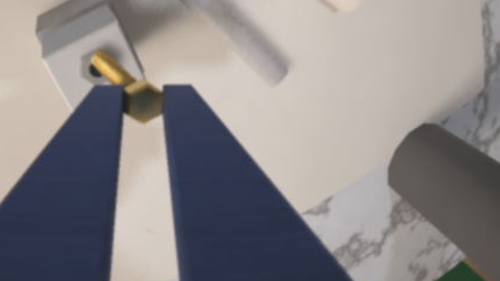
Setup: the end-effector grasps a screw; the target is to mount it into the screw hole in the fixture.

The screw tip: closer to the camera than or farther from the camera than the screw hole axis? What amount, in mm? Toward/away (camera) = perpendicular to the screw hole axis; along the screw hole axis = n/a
Closer, 6 mm

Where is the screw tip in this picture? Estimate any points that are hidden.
(99, 58)

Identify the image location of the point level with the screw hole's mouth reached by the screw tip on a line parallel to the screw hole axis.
(97, 51)

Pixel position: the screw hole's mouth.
(97, 69)

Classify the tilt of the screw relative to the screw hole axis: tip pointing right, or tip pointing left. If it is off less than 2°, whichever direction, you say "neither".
Left

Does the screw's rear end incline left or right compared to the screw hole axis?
Right

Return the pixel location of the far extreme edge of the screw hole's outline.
(100, 77)

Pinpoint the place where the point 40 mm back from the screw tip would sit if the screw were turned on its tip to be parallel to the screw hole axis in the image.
(118, 106)

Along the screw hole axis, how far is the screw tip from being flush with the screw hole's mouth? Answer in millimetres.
8 mm
